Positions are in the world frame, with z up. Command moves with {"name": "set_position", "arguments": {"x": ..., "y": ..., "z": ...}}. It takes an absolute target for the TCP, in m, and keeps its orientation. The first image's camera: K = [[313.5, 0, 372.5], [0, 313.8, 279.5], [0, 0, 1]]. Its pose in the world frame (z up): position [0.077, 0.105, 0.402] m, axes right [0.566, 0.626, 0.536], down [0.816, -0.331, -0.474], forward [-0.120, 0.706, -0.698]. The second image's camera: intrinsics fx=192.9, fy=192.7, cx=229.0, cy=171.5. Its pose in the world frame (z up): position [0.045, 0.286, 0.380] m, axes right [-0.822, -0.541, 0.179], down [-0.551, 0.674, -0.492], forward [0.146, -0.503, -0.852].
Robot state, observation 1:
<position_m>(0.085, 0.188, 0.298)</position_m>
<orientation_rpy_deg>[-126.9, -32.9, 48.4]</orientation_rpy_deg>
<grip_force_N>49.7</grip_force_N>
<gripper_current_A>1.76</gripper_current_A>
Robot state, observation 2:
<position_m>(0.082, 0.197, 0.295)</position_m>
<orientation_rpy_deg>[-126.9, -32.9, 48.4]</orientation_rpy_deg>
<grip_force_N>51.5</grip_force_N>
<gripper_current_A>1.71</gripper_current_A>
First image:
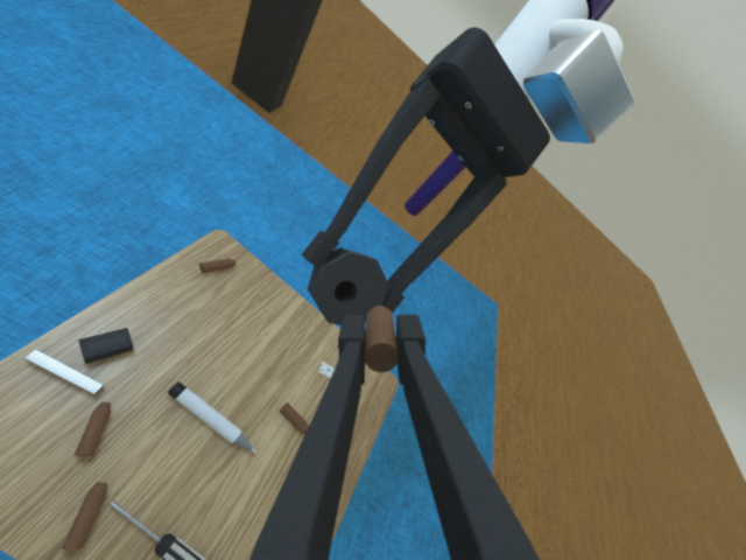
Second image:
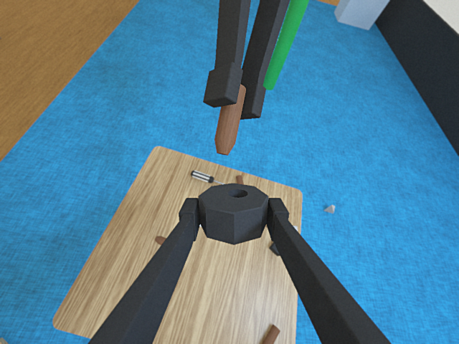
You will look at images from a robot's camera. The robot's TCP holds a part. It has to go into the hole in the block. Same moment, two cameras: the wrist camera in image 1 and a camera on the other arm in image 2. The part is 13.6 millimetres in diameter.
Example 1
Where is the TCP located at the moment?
(0.082, 0.197, 0.295)
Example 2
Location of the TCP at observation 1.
(0.085, 0.188, 0.298)
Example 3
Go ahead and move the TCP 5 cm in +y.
{"name": "set_position", "arguments": {"x": 0.082, "y": 0.247, "z": 0.295}}
